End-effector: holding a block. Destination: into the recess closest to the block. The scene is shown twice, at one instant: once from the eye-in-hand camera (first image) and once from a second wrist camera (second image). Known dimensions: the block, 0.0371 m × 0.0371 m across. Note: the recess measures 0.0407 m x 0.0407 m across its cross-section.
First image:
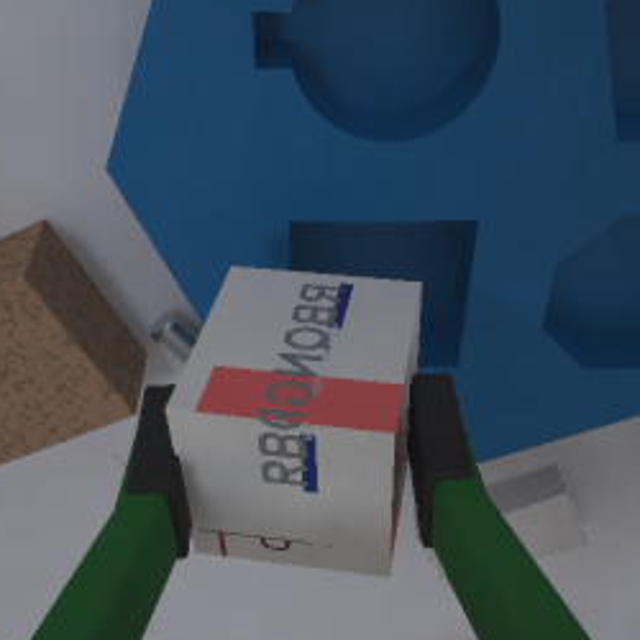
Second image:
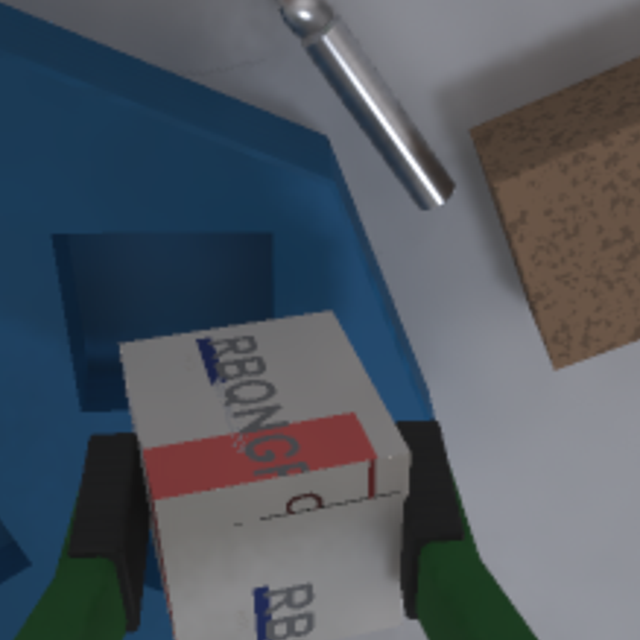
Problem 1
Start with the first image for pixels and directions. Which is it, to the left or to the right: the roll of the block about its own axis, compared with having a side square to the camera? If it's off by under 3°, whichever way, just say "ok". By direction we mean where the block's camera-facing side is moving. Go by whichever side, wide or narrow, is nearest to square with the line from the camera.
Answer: left
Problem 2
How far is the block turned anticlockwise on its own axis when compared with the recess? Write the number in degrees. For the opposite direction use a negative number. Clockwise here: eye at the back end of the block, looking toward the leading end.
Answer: 2
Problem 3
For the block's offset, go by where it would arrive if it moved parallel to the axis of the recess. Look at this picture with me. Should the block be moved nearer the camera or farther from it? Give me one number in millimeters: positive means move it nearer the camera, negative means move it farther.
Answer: -5.4 mm
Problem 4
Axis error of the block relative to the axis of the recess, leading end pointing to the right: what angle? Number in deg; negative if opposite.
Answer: 12
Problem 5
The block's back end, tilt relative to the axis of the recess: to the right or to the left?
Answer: left
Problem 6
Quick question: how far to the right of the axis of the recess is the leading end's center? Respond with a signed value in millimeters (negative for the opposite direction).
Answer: -12.2
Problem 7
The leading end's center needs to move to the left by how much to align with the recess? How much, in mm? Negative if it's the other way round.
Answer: -12.2
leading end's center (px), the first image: (327, 349)
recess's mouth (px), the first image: (379, 299)
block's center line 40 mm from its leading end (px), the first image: (286, 493)
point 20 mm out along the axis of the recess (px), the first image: (387, 354)
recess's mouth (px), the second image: (171, 327)
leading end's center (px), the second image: (235, 413)
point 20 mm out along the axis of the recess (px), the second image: (164, 386)
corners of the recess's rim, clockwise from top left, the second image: (50, 233), (273, 232), (275, 408), (80, 411)
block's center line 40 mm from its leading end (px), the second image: (287, 563)
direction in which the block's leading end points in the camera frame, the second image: [-0.26, -0.61, 0.74]
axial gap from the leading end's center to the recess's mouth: 23.2 mm
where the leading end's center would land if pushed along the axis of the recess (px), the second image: (236, 344)
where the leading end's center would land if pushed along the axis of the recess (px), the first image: (324, 285)
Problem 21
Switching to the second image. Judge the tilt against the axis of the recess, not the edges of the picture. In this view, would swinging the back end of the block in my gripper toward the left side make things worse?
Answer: No
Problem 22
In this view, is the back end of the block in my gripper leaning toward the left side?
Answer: No
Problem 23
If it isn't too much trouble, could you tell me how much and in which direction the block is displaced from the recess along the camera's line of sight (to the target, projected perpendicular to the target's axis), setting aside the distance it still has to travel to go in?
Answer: 2.7 mm away from the camera
